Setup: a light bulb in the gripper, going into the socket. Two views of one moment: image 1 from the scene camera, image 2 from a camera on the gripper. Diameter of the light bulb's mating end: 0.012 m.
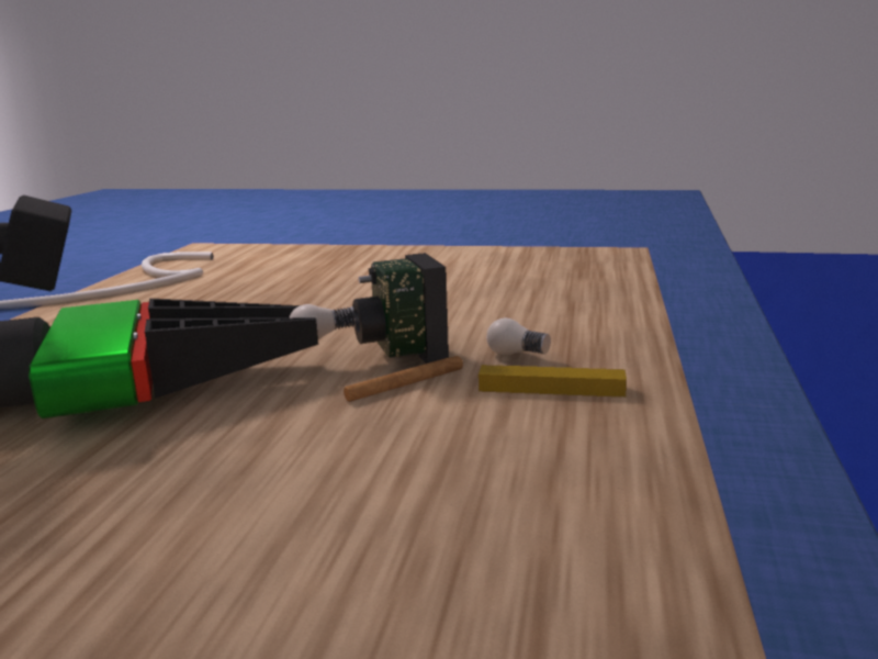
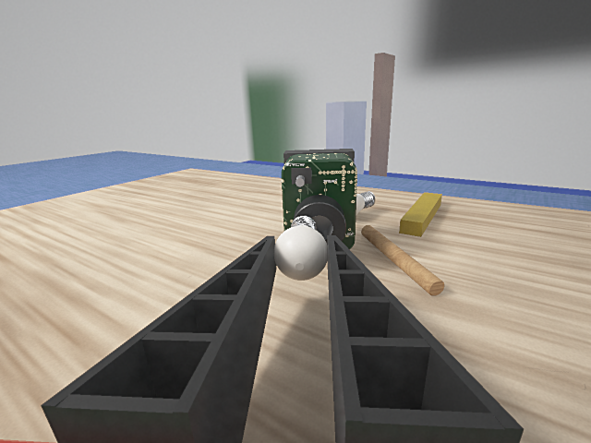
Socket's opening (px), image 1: [357, 321]
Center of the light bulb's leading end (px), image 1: [353, 316]
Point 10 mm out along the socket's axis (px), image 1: [339, 323]
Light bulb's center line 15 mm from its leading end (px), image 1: [326, 320]
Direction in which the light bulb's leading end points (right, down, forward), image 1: [0.95, -0.16, 0.27]
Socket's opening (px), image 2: [319, 228]
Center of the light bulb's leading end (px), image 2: [303, 227]
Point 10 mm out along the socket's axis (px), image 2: [319, 237]
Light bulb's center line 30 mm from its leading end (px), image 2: [300, 258]
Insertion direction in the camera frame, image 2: [0.08, -0.36, 0.93]
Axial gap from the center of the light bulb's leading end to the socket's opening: 0 mm
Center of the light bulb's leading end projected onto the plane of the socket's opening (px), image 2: [303, 226]
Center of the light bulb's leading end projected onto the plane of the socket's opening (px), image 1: [354, 316]
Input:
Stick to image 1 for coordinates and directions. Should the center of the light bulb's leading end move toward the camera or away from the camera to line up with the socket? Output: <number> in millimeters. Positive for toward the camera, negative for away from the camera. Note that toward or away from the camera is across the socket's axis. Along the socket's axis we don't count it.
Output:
6
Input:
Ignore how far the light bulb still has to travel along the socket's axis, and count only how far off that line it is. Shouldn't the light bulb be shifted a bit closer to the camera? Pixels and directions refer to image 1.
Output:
Yes
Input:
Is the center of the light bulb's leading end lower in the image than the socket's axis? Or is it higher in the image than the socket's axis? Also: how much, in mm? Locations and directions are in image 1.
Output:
Higher, 3 mm
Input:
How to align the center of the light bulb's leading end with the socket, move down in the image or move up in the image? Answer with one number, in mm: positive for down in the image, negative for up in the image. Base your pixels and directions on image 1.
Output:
3
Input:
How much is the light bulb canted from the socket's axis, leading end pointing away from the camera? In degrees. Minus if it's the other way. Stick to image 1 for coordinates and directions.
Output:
-1
